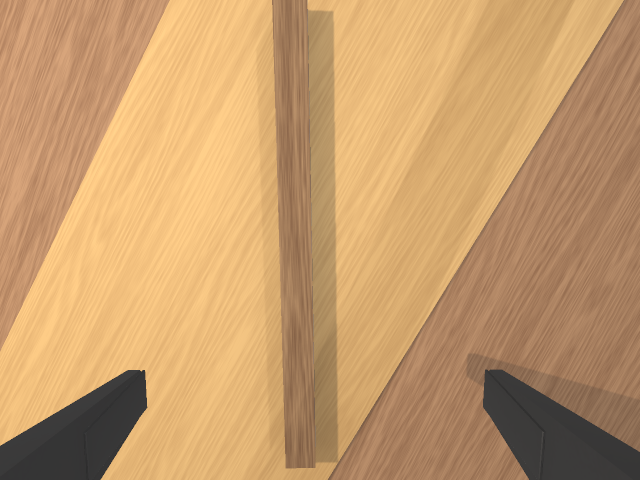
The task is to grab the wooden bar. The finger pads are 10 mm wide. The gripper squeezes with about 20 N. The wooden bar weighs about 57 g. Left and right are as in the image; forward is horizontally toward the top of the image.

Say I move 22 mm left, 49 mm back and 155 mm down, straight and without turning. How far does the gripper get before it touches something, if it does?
About 157 mm

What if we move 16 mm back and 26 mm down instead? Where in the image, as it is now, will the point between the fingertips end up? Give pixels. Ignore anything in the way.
(315, 393)

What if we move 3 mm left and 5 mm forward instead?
(302, 371)

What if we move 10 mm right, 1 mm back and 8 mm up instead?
(357, 408)

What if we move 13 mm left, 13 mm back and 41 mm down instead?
(281, 365)

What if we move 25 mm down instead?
(315, 349)

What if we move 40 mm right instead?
(466, 387)

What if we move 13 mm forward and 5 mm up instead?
(315, 349)
